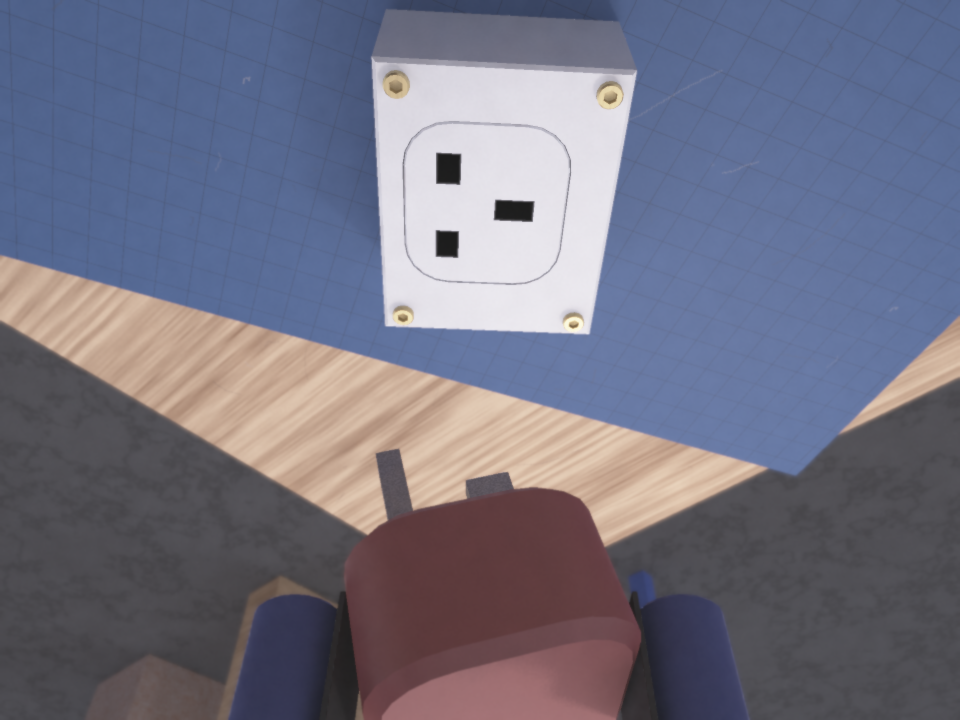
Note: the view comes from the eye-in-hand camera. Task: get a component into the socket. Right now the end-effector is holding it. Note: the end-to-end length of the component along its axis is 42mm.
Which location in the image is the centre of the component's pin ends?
(446, 488)

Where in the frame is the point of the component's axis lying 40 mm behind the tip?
(504, 707)

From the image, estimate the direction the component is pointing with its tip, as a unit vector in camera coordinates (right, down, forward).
[-0.25, -0.67, 0.70]

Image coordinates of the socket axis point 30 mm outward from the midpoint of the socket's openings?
(484, 278)

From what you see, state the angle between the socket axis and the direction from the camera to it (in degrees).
31°

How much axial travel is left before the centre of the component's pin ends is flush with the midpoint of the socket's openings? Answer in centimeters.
8.44 cm

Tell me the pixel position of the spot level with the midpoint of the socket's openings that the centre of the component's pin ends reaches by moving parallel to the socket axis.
(459, 234)

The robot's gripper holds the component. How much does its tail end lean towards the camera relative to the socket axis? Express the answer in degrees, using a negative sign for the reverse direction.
-1

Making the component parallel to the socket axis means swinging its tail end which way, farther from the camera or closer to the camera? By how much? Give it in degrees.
Closer, 1°

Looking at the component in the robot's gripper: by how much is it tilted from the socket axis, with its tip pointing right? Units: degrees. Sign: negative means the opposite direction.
-15

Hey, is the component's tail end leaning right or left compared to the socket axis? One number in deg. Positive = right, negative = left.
15

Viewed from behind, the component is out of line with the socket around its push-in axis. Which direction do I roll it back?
Clockwise

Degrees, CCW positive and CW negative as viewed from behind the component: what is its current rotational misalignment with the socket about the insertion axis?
3°

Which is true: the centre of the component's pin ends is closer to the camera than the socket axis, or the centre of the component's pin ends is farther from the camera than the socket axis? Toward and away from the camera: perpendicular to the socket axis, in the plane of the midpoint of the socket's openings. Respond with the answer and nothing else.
Farther

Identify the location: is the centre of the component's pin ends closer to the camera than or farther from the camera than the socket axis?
Farther
